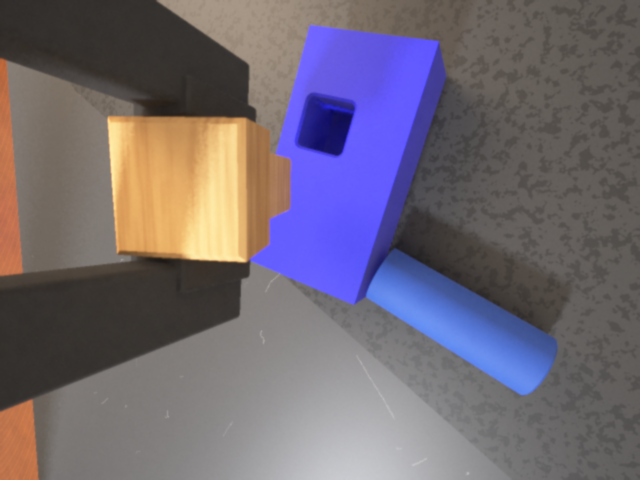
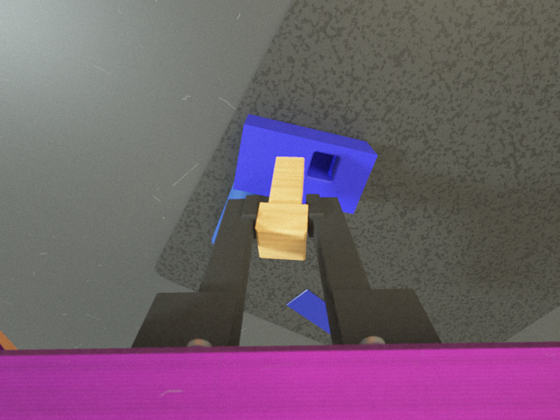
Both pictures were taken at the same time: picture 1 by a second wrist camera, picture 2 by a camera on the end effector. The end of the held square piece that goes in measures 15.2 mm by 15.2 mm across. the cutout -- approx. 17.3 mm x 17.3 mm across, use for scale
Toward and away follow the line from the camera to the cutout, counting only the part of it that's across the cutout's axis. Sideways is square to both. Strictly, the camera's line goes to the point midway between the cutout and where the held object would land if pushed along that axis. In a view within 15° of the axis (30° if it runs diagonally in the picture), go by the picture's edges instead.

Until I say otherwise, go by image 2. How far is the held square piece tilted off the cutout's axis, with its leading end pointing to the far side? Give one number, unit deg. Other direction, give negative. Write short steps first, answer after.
Leading end at [290, 168]
50 mm back along its center line: [282, 240]
If it were straight, that would be at [294, 214]
The difference has a component of 26.6 px to the far side
At about 1.98 px/mm, that's 26.6 / 1.98 = 13.4 mm
Its back end leans asin(13.4 / 50) = 16° that way, so its leading end points to the near side
=> -16

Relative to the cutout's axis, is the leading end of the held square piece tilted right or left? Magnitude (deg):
Right, 10°

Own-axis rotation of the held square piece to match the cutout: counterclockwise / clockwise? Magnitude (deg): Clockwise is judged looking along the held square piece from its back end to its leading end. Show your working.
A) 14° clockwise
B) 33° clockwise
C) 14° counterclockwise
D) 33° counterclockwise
Across its leading end, its midline runs from [276, 167] to [304, 168]
Matched to the cutout, that would run from [276, 165] to [303, 171]
So it's rolled about 14° counterclockwise
=> A

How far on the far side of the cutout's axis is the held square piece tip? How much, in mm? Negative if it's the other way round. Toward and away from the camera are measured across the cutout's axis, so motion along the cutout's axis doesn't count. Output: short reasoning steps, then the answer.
Image 2: leading end at [290, 168], cutout at [323, 167]
Image 1: leading end at [265, 183], cutout at [324, 124]
Let g be the gap along the axis, d the offset away from image 2's camera, and s the offset to the right in image 2
s ≈ -19.2 mm
In image 2 it looks -5.7 mm out along the axis: 0.39 g + 0.91 d + 0.12 s = -5.7
In image 1 it looks 6.3 mm out along the axis: 0.45 g - 0.65 d + 0.62 s = 6.3
Solving: g = 21.7 mm, d = -13.0 mm
=> -13.0
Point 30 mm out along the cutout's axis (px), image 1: [279, 96]
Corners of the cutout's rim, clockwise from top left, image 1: [309, 93], [356, 103], [340, 156], [295, 144]
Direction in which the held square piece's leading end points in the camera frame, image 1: [0.11, -0.17, 0.98]
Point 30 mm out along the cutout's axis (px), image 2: [330, 187]
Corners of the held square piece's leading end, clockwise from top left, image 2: [276, 156], [304, 157], [303, 179], [277, 178]
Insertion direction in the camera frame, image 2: [0.00, -0.50, 0.87]
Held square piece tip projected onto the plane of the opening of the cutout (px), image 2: [289, 155]
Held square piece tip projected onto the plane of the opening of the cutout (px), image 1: [298, 189]
